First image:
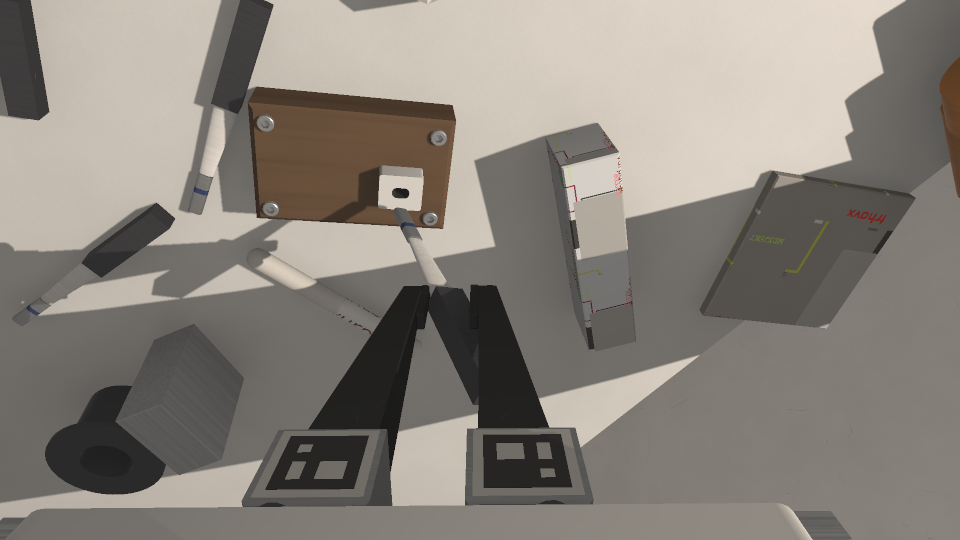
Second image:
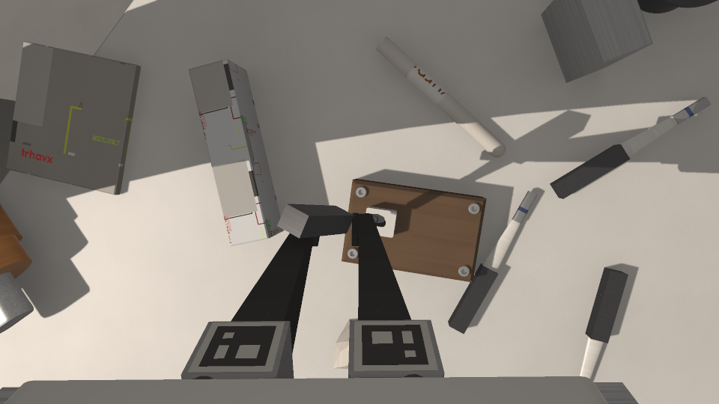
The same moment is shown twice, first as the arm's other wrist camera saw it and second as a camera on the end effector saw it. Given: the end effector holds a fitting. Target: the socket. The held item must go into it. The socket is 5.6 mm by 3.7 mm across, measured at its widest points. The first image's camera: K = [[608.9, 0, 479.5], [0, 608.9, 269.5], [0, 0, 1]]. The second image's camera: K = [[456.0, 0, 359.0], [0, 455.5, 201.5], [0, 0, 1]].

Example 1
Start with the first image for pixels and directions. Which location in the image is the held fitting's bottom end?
(400, 211)

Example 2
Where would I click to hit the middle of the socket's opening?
(400, 193)

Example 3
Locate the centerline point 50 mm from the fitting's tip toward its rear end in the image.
(450, 310)

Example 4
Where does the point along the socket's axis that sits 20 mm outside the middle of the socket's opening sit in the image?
(401, 223)

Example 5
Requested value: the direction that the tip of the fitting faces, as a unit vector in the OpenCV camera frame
[-0.37, -0.61, 0.70]

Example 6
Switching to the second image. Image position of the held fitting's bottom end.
(379, 218)

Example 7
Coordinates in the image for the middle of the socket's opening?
(379, 222)

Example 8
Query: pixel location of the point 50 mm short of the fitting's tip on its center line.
(335, 219)

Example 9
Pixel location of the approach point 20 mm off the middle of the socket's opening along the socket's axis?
(376, 228)

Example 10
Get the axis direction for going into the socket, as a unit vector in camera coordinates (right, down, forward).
[0.11, -0.08, 0.99]

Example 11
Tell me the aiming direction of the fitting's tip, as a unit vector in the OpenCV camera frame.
[0.37, 0.02, 0.93]

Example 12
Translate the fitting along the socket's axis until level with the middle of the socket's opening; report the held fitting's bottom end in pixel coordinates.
(380, 216)

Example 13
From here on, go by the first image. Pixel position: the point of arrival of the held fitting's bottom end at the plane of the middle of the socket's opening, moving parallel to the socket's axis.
(399, 201)

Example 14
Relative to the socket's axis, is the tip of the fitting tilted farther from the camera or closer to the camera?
closer

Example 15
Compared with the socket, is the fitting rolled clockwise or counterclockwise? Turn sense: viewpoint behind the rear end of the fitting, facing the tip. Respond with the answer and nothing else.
clockwise

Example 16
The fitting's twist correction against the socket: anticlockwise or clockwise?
The twist correction is anticlockwise.

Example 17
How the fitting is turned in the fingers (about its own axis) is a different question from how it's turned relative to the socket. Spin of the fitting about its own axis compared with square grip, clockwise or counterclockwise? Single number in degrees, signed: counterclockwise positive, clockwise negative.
-26

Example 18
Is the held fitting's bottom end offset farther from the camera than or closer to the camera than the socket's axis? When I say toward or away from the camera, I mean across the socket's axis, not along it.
farther

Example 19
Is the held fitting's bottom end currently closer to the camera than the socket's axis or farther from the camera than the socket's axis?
farther
